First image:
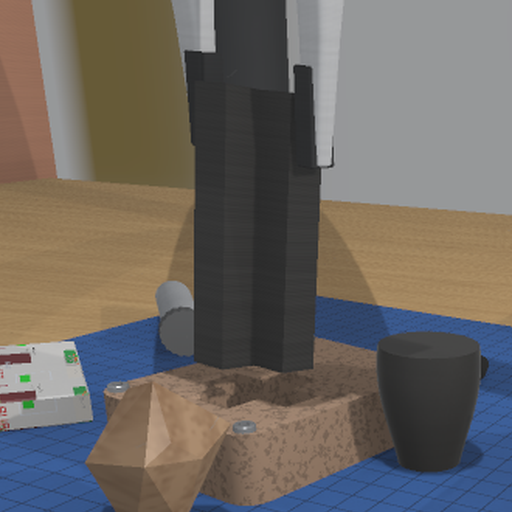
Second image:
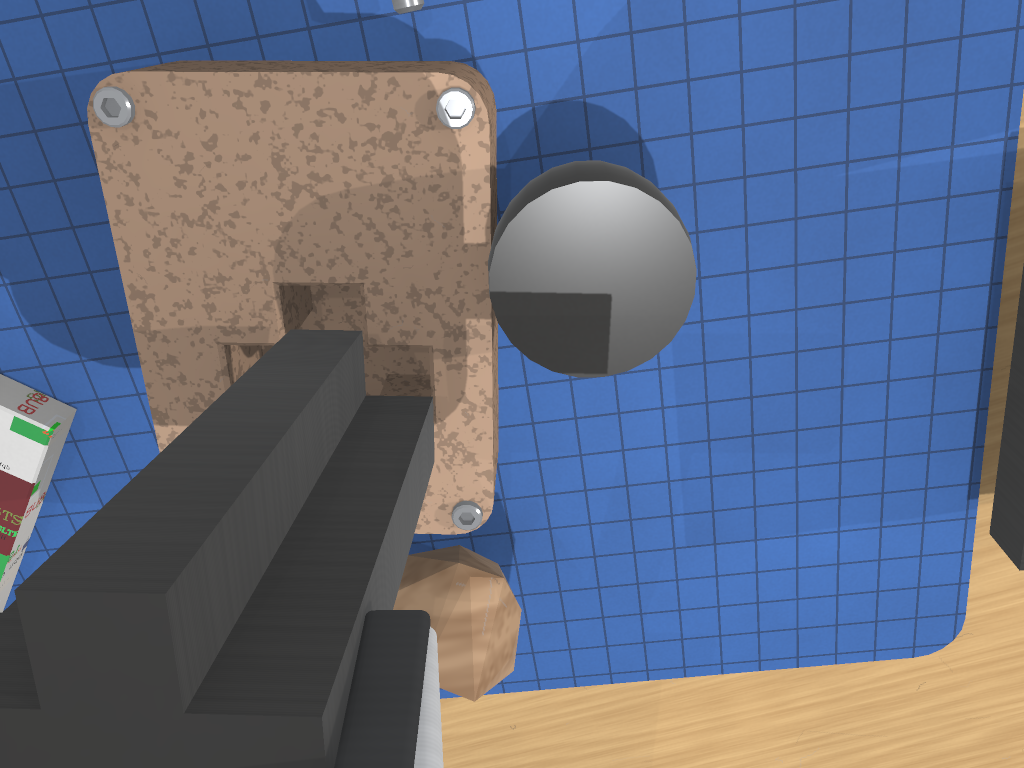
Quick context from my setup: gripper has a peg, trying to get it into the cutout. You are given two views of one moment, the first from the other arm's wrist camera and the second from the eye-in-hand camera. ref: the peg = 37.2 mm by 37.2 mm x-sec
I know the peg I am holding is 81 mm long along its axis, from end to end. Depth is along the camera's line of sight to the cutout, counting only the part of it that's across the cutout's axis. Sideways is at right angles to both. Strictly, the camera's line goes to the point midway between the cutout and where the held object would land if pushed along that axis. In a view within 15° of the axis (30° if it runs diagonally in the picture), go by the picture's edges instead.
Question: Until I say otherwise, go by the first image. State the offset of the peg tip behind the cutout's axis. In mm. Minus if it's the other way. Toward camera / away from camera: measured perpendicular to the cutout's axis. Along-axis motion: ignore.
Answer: -5
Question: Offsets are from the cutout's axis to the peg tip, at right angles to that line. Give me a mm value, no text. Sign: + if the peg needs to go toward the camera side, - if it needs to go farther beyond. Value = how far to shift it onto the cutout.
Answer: -5
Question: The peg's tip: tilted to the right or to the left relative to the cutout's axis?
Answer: left
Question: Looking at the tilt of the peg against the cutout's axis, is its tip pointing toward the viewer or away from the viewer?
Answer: toward
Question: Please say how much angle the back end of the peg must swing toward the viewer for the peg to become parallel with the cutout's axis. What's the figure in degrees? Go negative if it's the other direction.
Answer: 4
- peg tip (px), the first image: (256, 359)
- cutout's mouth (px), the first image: (260, 387)
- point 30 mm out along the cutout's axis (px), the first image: (253, 297)
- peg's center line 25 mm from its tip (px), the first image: (257, 281)
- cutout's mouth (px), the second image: (328, 384)
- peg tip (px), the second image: (333, 427)
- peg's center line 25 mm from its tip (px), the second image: (295, 488)
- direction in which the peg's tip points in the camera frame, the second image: [0.03, -0.33, 0.94]
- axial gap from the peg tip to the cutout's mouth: 11 mm
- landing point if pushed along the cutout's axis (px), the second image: (346, 400)
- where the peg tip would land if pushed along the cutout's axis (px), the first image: (258, 391)
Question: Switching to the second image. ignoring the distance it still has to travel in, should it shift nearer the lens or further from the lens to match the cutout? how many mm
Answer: nearer the lens, 2 mm
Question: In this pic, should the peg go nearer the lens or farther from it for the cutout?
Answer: Nearer
